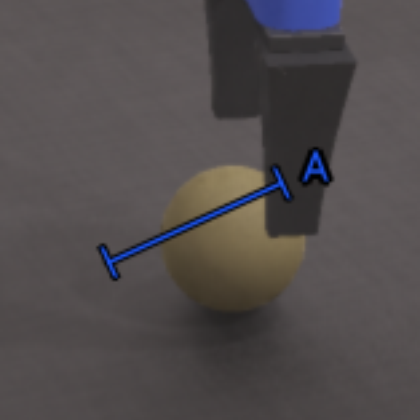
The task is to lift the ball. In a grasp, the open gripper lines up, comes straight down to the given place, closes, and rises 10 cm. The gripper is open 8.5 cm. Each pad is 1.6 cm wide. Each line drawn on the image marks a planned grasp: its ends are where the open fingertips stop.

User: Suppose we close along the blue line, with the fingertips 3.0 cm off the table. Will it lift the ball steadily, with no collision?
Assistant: Yes
